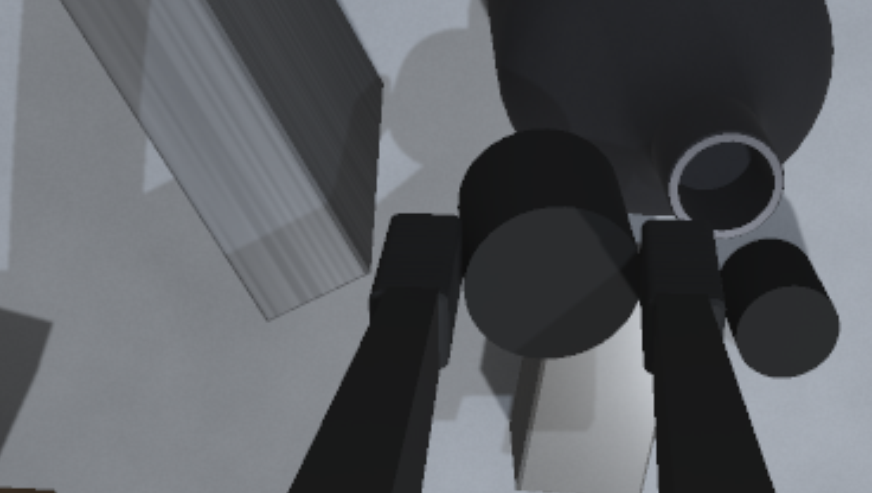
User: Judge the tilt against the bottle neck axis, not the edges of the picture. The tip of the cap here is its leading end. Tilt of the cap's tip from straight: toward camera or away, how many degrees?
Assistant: Toward, 4°
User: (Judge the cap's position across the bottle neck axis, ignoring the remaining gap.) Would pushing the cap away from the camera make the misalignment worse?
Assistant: No
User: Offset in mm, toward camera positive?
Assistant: 8.0 mm
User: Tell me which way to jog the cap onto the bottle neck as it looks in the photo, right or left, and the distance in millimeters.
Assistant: Right, 23.6 millimeters
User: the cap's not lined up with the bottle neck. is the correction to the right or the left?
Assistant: to the right
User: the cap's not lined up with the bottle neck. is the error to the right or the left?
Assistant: to the left
